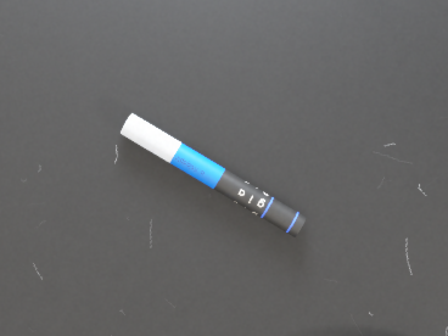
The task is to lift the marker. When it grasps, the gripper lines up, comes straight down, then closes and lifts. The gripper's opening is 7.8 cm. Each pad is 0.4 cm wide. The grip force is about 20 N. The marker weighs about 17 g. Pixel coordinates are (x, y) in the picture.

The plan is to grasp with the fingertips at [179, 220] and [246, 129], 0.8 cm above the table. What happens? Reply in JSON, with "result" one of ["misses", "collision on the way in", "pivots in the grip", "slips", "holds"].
{"result": "holds"}
